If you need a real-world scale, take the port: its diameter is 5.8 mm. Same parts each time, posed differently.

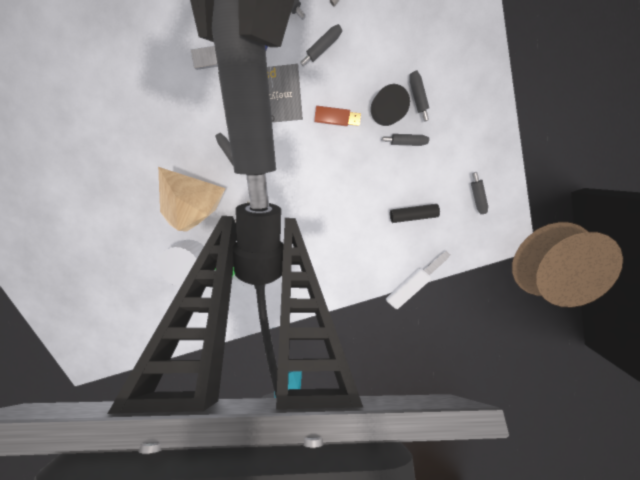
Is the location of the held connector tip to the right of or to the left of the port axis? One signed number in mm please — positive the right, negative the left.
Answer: 0.4

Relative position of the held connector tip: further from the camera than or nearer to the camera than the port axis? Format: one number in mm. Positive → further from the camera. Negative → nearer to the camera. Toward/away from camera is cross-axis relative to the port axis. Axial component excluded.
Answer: -3.7

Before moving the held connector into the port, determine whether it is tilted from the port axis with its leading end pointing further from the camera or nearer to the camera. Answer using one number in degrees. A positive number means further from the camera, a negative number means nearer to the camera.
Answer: -3

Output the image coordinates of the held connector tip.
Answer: [260, 208]

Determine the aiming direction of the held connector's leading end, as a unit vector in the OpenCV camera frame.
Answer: [0.03, 0.92, 0.40]

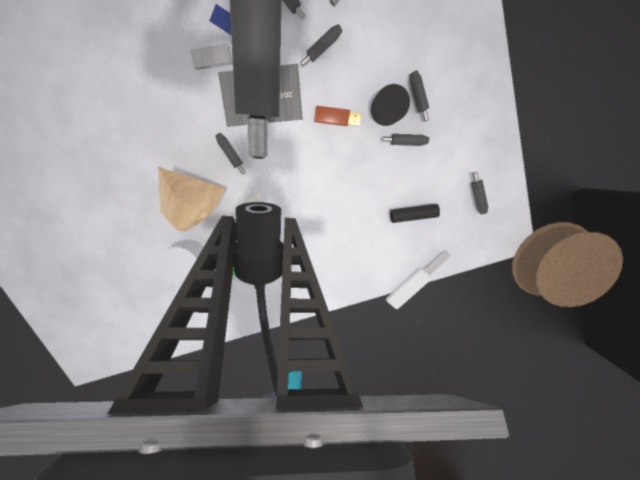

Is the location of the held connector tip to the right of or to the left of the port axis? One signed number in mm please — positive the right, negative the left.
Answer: 0.0

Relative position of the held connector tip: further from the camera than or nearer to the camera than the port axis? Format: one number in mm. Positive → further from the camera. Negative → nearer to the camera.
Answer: 0.0

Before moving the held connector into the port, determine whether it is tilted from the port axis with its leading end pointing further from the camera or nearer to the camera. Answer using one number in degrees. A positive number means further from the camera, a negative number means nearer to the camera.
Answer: 0

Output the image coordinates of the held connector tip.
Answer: [258, 157]

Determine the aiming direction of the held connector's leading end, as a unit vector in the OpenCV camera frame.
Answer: [-0.08, 0.90, 0.42]

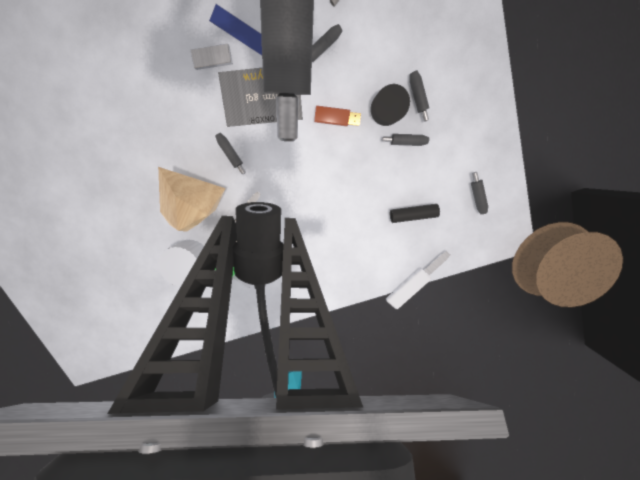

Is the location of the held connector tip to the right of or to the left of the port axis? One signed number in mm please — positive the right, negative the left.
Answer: 8.0

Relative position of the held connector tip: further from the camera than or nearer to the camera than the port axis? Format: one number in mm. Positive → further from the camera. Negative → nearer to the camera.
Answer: -4.4

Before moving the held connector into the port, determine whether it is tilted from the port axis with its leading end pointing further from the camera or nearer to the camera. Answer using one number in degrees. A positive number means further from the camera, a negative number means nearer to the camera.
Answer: 2

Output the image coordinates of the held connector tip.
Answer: [287, 140]

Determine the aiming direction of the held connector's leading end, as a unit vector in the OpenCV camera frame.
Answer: [-0.04, 0.89, 0.46]

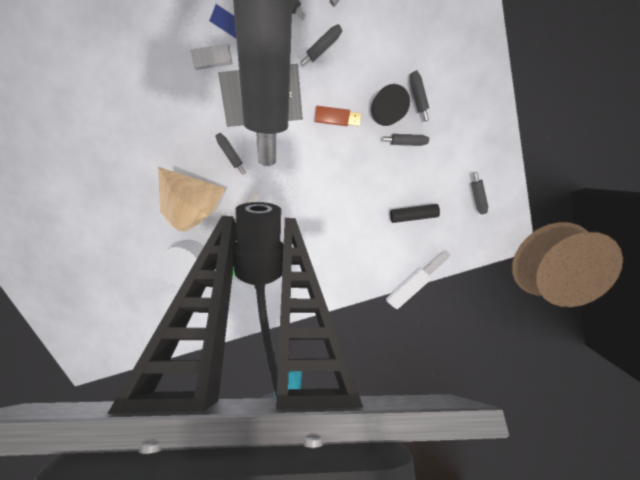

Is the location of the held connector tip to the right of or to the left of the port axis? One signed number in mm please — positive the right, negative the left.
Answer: 2.6

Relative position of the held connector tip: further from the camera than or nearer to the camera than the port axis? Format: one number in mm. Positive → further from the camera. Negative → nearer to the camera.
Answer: 0.6

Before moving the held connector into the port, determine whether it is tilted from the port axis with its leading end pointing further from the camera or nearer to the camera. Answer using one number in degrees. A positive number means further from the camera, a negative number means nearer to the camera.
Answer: 18

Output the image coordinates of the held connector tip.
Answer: [267, 163]

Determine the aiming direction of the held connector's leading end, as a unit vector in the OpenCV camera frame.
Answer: [-0.10, 0.72, 0.68]
